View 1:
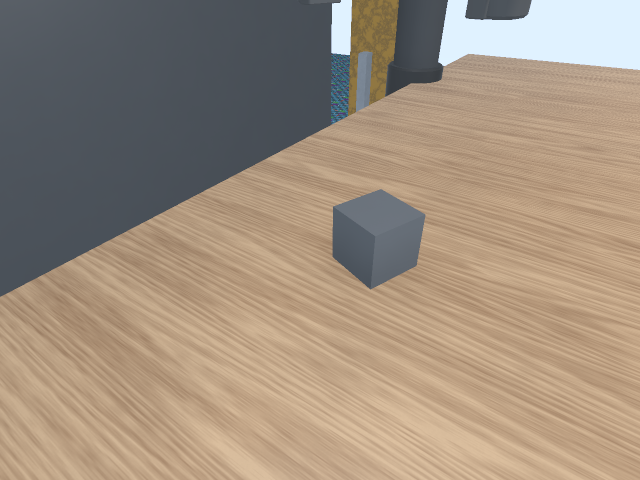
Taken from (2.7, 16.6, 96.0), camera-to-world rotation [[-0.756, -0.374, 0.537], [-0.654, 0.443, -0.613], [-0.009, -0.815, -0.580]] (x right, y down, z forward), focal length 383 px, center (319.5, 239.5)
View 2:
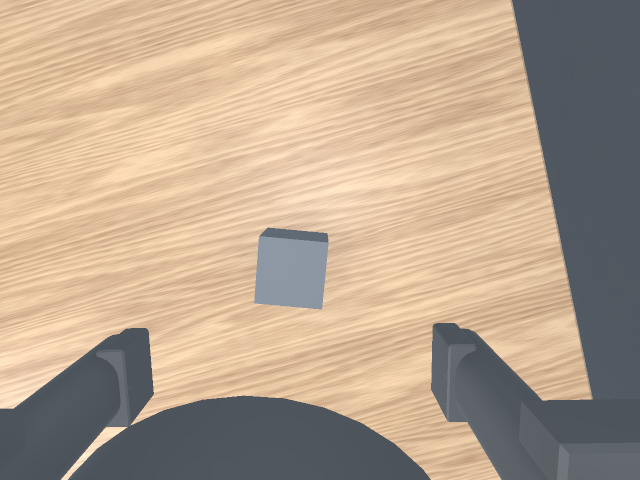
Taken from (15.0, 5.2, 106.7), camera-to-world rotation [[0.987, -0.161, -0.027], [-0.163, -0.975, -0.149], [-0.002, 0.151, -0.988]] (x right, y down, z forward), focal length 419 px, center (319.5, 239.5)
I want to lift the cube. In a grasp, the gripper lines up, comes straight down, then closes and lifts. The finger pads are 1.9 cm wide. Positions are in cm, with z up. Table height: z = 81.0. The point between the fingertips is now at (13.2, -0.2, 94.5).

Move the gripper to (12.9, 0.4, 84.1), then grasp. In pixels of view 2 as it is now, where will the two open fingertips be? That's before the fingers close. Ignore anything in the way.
(218, 270) and (374, 267)

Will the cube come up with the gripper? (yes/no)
yes

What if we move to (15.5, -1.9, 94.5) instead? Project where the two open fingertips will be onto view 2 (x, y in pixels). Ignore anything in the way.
(234, 400) and (510, 396)

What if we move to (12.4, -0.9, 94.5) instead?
(131, 385) and (408, 381)

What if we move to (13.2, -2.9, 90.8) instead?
(203, 384) and (415, 380)

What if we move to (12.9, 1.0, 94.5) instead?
(132, 327) and (416, 322)

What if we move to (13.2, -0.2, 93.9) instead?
(159, 353) and (426, 349)

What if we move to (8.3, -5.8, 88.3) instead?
(130, 429) and (310, 426)

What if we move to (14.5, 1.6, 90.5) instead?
(214, 270) and (431, 267)
